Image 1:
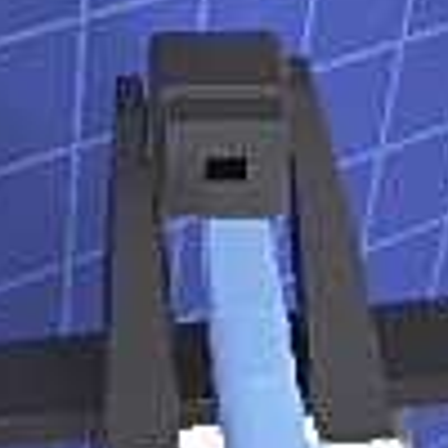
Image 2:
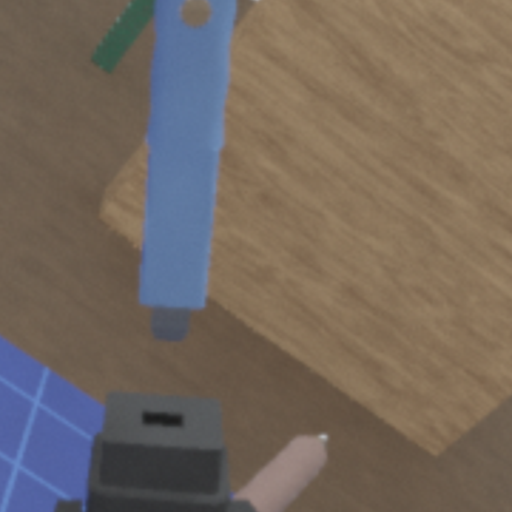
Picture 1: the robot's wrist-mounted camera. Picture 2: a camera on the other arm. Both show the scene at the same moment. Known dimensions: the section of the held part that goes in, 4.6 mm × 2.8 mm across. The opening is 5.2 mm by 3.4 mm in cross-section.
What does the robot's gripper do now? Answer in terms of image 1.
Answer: It's lined up and straight, so push it straight in.
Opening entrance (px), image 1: (225, 169)
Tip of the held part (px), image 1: (232, 218)
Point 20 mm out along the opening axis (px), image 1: (238, 253)
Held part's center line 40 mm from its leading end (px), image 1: (261, 422)
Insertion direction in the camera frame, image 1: [-0.01, -0.57, 0.82]
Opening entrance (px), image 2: (162, 419)
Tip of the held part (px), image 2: (168, 337)
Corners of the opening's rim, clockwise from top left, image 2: (142, 411), (183, 414), (183, 427), (141, 424)
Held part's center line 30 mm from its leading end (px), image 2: (188, 92)
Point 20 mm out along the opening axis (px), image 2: (174, 273)
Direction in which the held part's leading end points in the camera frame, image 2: [-0.02, 0.90, 0.44]
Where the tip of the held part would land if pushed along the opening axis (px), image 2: (161, 420)
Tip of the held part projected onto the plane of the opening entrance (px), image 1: (225, 171)
